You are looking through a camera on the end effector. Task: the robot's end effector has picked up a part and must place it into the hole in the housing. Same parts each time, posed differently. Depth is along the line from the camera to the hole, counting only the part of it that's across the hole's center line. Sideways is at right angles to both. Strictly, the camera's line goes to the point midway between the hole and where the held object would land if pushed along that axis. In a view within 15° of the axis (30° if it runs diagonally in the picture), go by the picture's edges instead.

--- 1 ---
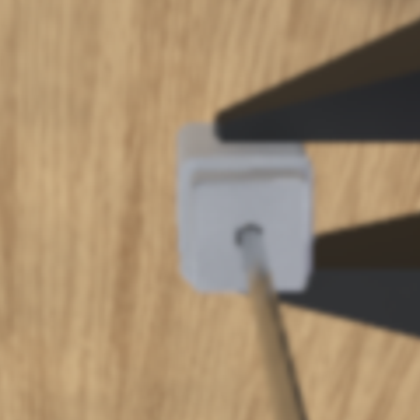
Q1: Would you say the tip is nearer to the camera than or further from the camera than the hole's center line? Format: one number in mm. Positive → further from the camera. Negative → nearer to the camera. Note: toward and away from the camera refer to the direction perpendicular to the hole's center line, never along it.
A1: 0.0
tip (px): x=250, y=239
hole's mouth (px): x=249, y=237
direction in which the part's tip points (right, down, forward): [0.00, -0.29, 0.96]

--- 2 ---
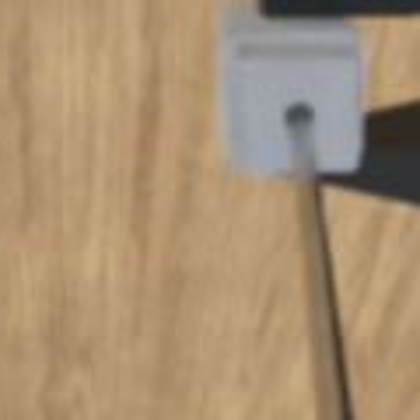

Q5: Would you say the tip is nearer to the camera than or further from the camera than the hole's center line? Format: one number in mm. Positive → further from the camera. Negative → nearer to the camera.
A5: 1.3
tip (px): x=300, y=127
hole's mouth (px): x=299, y=117
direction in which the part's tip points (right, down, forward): [0.06, -0.46, 0.88]

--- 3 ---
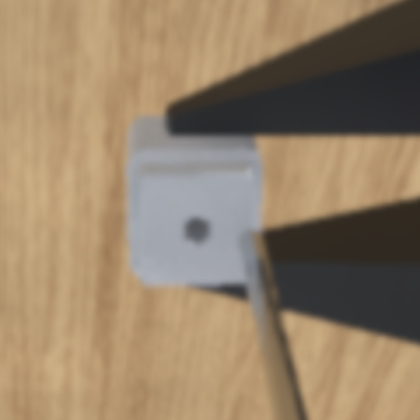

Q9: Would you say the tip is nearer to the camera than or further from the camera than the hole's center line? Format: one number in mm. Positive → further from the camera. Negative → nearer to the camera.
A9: 2.4
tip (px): x=250, y=239
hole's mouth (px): x=196, y=230
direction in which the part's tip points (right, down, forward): [0.00, -0.29, 0.96]

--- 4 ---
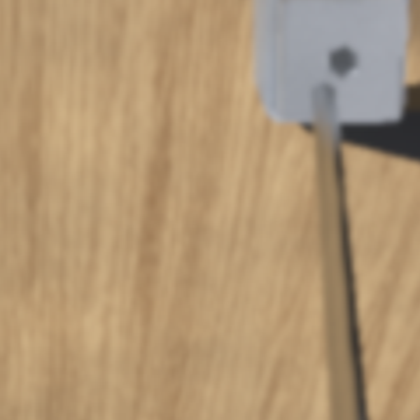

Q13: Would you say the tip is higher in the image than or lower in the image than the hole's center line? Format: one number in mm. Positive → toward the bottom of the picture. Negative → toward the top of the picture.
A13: 3.9
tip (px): x=323, y=93
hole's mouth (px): x=342, y=61
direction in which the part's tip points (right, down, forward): [0.09, -0.52, 0.85]

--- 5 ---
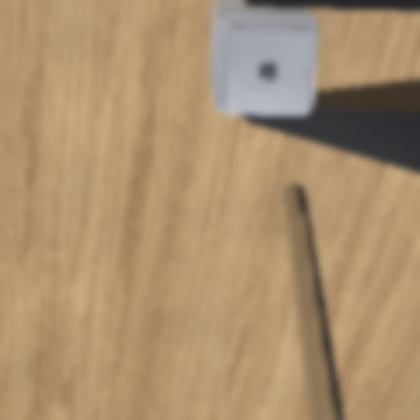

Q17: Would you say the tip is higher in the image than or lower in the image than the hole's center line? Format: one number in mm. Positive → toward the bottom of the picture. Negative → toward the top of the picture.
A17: 2.2
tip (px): x=294, y=192
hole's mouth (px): x=269, y=72
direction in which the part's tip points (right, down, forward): [0.06, -0.36, 0.93]

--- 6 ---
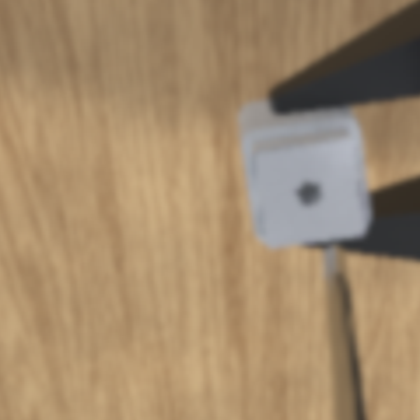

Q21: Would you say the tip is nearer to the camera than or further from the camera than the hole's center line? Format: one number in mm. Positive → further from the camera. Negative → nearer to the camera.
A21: 1.6
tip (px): x=334, y=256
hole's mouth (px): x=309, y=194
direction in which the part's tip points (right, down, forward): [0.12, -0.26, 0.96]

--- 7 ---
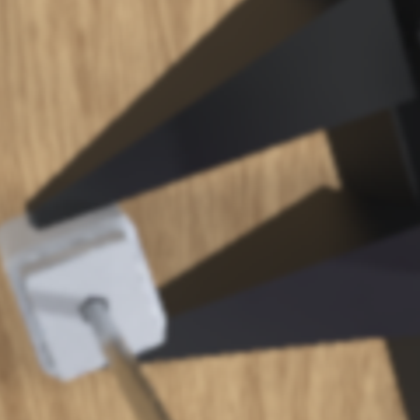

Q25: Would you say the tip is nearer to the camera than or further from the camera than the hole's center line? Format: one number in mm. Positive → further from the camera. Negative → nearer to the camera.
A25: -0.1
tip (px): x=94, y=311
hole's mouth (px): x=94, y=310
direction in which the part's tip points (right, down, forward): [-0.22, -0.17, 0.96]

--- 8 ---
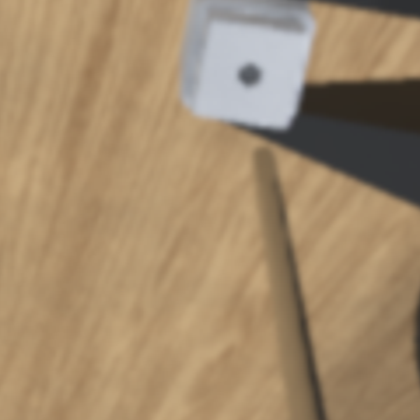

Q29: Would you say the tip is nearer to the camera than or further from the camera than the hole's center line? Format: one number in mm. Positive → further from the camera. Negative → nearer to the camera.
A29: 0.1
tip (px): x=262, y=155
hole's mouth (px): x=249, y=75
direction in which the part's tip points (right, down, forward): [0.01, -0.42, 0.91]
